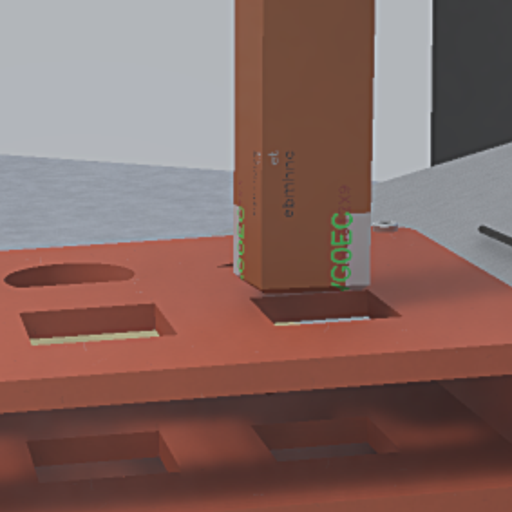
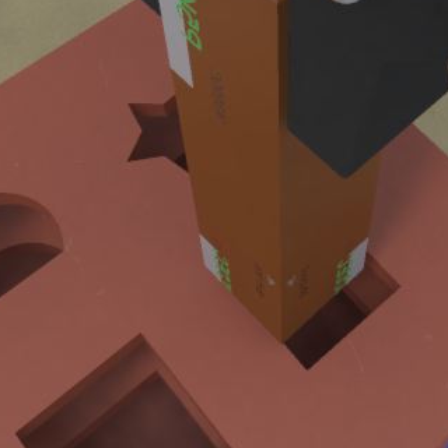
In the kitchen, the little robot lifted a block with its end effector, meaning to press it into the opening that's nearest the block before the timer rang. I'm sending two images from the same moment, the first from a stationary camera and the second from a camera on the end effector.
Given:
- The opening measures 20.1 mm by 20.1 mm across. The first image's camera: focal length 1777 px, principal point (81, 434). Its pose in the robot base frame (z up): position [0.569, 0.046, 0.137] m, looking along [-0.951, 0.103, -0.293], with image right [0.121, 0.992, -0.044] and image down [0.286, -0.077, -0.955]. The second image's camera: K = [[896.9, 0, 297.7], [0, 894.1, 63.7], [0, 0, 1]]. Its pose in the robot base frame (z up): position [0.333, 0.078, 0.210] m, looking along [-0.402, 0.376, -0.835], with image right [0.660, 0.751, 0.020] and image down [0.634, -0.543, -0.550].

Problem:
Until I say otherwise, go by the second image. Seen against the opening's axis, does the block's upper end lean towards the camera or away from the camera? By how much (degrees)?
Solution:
Away, 3°
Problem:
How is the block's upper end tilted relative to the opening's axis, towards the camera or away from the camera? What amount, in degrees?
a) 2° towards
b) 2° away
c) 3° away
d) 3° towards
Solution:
c
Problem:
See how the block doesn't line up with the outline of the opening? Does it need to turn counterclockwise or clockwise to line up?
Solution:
clockwise
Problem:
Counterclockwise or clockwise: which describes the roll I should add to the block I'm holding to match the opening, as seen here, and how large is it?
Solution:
Clockwise, 2°.
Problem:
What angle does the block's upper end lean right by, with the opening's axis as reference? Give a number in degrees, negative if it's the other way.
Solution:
-1
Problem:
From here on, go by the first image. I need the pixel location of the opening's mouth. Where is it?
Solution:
(323, 307)
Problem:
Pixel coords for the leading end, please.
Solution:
(299, 284)
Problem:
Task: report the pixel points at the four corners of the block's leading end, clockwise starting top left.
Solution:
(240, 279), (332, 275), (361, 290), (265, 294)
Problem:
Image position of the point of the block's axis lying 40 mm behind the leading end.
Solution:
(302, 28)
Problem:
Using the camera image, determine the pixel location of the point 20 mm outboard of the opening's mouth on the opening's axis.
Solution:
(323, 181)
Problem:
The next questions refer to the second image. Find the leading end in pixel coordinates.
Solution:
(283, 269)
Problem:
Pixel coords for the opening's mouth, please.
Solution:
(312, 280)
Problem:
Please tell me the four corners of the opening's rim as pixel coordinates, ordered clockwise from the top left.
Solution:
(223, 274), (317, 199), (401, 286), (307, 371)
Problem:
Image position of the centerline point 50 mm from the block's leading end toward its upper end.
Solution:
(283, 84)
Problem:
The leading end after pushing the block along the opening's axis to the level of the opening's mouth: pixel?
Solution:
(283, 276)
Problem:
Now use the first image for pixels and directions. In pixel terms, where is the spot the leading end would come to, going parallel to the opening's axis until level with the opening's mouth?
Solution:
(299, 303)
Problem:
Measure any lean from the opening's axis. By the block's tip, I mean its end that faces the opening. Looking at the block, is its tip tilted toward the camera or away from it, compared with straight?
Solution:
toward
